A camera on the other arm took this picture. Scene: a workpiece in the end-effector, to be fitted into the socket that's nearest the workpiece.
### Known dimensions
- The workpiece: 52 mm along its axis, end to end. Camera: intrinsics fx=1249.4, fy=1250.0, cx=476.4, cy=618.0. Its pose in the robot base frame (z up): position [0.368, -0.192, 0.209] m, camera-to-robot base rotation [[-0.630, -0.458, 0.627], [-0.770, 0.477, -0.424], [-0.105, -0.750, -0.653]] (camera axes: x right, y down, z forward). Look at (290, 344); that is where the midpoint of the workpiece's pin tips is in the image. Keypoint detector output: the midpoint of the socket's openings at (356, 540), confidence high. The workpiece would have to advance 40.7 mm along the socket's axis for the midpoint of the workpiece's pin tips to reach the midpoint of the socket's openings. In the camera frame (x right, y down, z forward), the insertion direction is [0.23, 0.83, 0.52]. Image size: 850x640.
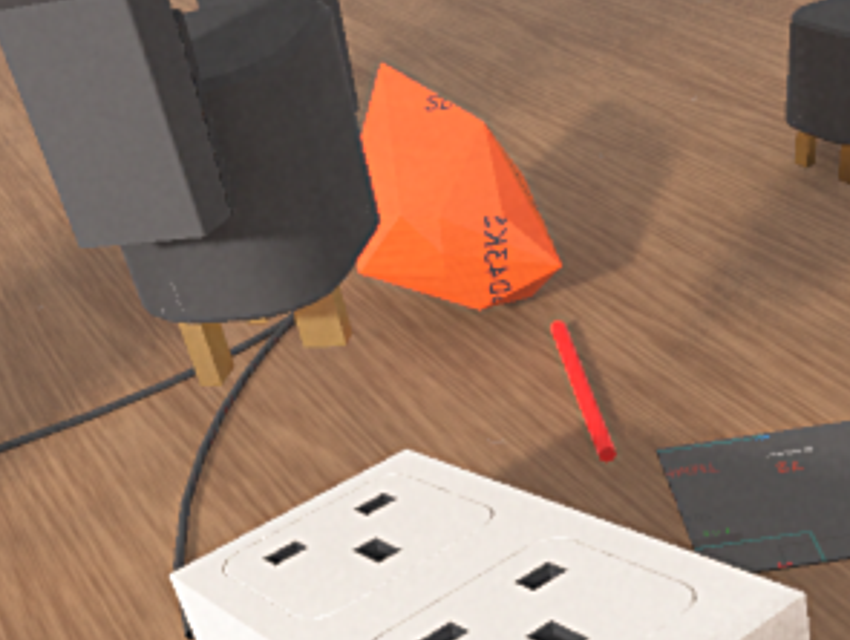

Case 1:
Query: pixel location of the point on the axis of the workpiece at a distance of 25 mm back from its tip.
(249, 209)
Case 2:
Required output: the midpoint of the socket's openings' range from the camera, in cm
24.5 cm
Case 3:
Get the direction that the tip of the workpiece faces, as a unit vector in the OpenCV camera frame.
[0.18, 0.75, 0.63]
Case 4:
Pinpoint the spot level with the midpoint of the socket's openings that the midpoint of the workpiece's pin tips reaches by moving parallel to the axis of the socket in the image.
(353, 540)
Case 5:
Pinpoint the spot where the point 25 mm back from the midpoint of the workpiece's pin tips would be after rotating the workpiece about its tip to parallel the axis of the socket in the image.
(244, 204)
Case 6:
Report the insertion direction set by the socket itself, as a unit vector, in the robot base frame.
[-0.20, 0.00, -0.98]
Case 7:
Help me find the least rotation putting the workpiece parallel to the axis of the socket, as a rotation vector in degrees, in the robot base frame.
[3, 8, -1]
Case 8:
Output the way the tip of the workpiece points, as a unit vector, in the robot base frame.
[-0.06, -0.05, -1.00]
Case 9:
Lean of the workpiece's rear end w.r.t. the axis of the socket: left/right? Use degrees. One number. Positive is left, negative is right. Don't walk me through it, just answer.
-1.0
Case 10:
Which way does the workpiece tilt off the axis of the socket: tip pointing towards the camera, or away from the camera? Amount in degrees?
8.4° away
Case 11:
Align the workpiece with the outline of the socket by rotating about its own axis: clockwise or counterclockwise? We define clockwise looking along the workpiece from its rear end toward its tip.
Clockwise
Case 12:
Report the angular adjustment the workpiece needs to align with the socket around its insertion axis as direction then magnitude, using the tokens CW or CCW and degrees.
CW 37.2
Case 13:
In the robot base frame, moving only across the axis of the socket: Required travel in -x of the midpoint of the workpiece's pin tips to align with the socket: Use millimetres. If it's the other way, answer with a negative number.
0.3
